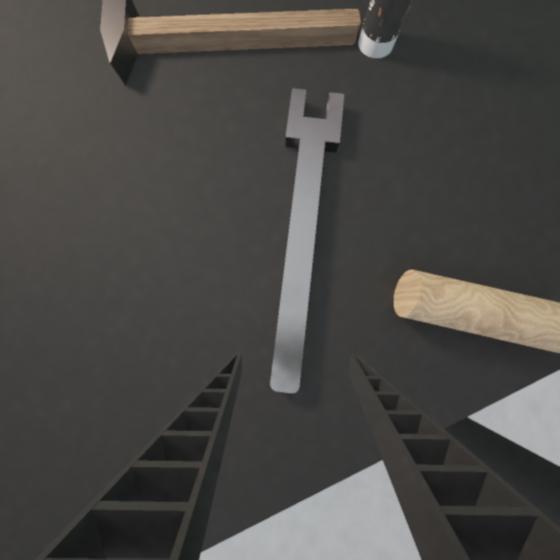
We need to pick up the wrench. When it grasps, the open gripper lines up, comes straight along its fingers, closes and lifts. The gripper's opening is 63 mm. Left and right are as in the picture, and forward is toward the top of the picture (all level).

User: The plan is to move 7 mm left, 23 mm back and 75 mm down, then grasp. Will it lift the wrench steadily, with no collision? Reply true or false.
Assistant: false
